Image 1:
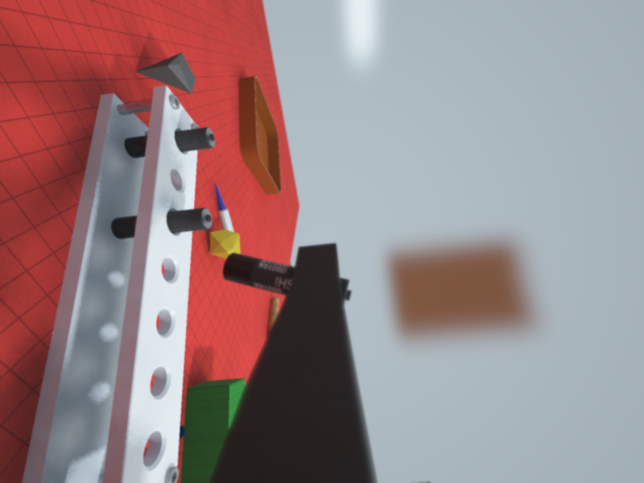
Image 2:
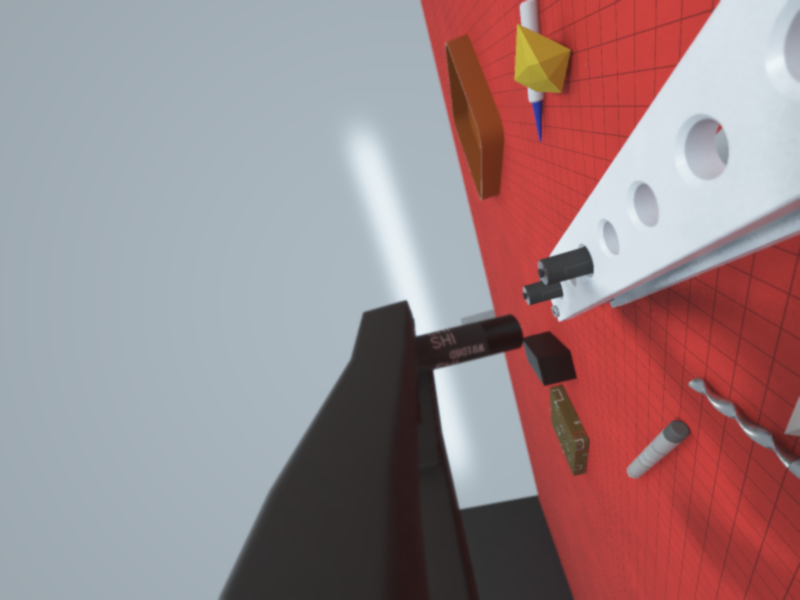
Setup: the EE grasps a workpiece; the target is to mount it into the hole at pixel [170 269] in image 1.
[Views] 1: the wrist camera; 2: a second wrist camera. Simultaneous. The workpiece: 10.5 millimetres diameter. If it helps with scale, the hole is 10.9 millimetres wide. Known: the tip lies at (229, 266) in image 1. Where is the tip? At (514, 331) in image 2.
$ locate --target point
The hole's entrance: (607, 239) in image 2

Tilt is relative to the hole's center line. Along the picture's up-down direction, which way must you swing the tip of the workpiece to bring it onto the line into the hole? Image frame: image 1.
Downward
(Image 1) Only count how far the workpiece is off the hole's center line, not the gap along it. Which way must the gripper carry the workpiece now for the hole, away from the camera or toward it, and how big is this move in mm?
Away from the camera, 22 mm.
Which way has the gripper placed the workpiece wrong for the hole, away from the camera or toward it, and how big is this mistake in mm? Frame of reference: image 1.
Toward the camera, 22 mm.
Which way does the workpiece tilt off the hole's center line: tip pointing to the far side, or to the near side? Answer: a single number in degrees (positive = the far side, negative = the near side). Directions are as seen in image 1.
5
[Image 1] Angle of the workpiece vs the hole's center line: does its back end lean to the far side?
no
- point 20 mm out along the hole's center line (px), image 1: (213, 264)
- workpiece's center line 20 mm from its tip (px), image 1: (280, 278)
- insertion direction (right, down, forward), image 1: [-0.99, 0.11, 0.06]
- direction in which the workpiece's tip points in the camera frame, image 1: [-0.96, -0.21, 0.16]
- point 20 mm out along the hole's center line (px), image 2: (542, 258)
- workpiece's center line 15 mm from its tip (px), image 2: (467, 342)
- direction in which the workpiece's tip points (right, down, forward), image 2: [0.97, -0.21, 0.16]
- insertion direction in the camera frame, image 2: [0.95, -0.28, -0.16]
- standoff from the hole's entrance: 0.036 m
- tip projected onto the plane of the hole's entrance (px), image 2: (644, 297)
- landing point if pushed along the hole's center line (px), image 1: (136, 275)
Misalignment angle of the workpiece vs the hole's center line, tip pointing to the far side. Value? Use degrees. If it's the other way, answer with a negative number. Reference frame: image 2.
19
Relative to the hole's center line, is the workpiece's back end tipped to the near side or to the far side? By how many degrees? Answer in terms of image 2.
19 degrees to the near side
